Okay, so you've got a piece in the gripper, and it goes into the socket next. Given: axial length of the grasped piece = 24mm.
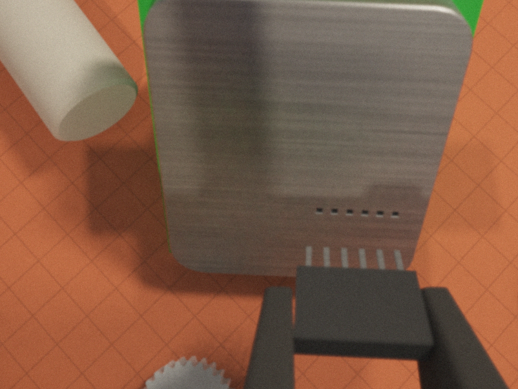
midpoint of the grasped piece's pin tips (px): (352, 250)
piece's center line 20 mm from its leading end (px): (359, 329)
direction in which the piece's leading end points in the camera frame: [0.06, -0.51, 0.86]
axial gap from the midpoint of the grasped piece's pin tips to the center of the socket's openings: 16 mm
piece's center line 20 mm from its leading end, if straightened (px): (362, 338)
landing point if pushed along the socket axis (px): (346, 198)

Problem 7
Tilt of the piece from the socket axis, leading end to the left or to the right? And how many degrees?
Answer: right, 1°

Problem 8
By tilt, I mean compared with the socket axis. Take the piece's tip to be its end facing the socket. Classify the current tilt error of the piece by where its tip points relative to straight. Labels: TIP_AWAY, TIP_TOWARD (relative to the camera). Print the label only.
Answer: TIP_AWAY

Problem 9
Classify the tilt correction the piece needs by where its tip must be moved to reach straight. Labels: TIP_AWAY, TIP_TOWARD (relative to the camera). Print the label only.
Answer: TIP_TOWARD

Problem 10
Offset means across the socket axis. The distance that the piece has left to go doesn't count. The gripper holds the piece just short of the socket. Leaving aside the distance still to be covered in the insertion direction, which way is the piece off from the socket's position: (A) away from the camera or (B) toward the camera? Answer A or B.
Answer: B

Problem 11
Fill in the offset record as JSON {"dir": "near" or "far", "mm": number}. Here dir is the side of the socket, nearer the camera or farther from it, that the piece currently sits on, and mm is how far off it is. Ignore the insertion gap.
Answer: {"dir": "near", "mm": 5}

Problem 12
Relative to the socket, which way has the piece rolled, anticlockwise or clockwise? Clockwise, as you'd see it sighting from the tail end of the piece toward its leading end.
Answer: anticlockwise

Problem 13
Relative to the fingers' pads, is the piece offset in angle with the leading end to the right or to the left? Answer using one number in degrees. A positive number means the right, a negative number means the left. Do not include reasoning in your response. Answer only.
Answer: 3

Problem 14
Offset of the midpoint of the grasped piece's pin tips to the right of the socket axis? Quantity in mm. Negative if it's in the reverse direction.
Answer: -2
